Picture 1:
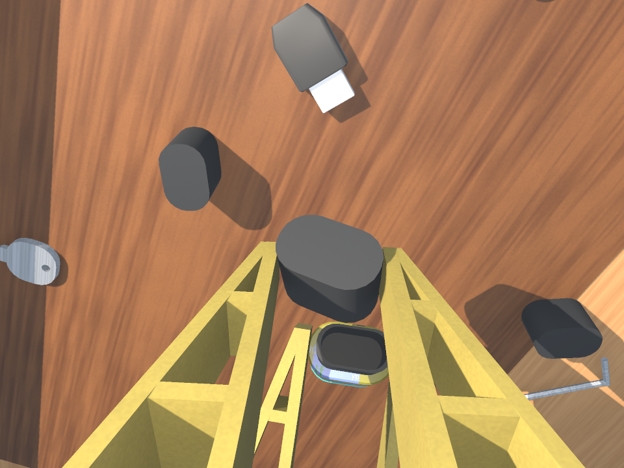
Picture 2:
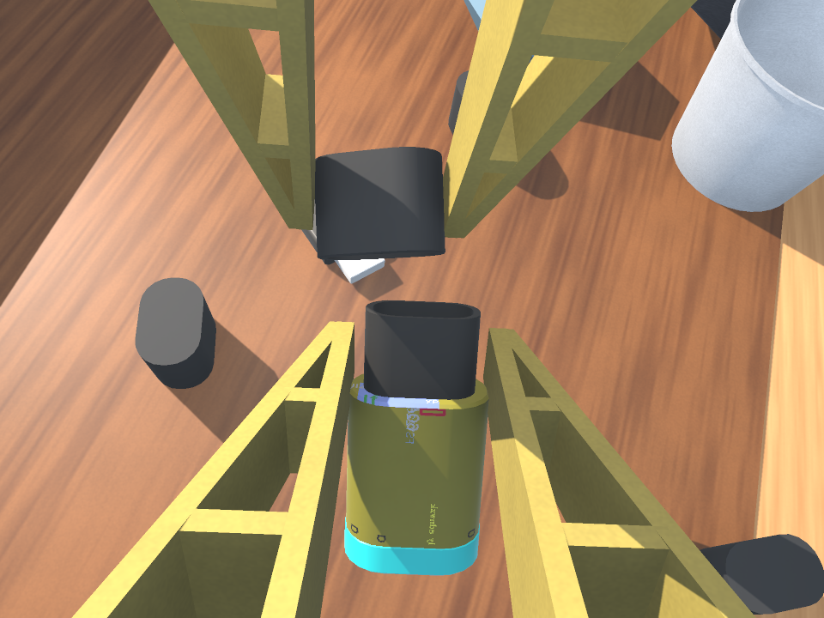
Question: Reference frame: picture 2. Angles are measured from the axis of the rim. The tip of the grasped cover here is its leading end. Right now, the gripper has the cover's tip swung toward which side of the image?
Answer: Right

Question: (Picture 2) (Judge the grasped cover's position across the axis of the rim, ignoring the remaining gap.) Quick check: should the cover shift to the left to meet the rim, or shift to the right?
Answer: It should shift to the right.

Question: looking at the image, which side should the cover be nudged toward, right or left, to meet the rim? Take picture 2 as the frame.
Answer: right

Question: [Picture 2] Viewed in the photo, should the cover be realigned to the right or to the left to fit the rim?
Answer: Right

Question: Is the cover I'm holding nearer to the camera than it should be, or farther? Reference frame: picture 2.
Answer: It's farther than it should be.

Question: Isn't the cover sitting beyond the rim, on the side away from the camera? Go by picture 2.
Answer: Yes

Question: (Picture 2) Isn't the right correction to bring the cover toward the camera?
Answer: Yes

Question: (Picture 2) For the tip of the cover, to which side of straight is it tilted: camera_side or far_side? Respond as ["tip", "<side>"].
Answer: ["tip", "camera_side"]
